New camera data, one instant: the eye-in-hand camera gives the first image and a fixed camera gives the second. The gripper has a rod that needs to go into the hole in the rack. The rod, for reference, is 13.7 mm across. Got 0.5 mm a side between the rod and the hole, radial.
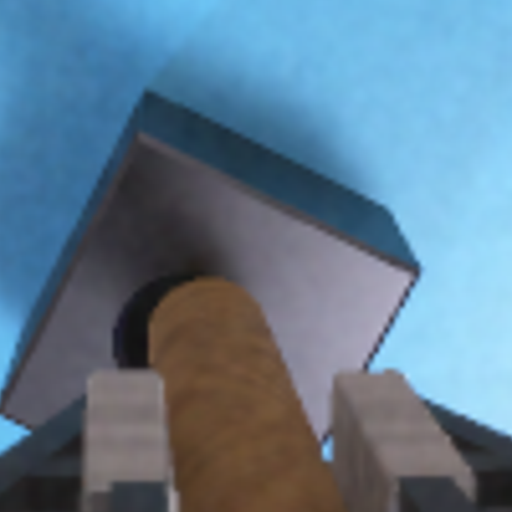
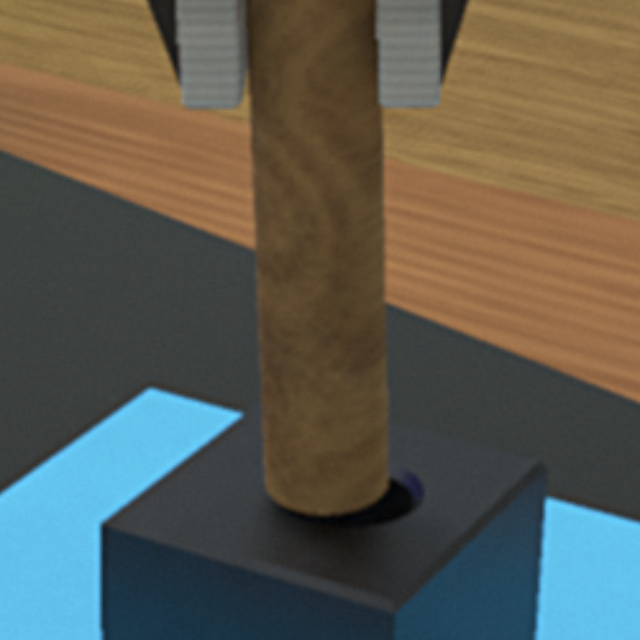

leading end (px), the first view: (208, 337)
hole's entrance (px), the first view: (186, 344)
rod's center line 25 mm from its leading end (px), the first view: (223, 399)
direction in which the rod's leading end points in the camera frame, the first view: [-0.04, -0.03, 1.00]
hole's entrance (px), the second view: (348, 490)
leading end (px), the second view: (326, 480)
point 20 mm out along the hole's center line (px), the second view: (354, 327)
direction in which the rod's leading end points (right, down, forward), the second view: [0.03, 0.87, 0.50]
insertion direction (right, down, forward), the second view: [-0.02, 0.90, 0.44]
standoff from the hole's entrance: 1.9 mm
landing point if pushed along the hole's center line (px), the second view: (326, 495)
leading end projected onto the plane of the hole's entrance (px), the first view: (208, 332)

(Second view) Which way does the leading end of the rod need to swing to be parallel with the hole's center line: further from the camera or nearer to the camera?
nearer

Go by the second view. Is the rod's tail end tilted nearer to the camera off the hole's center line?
yes

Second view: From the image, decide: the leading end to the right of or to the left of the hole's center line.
left

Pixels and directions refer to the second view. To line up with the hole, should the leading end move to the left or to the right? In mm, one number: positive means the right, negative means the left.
+2.5

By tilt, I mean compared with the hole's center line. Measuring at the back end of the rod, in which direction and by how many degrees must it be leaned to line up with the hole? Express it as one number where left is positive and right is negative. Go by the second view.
-2.8°

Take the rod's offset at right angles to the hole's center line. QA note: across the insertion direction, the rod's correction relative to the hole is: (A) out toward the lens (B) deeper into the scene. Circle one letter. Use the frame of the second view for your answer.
B

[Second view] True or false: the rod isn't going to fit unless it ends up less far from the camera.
False

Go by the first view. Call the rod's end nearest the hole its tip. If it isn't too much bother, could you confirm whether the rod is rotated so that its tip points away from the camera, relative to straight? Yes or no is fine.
Yes

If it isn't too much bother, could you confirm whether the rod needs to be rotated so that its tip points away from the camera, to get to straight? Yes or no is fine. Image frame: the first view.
No

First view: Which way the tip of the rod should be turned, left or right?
It should be turned to the right.

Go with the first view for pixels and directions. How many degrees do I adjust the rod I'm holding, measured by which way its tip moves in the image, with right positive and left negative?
2.8°
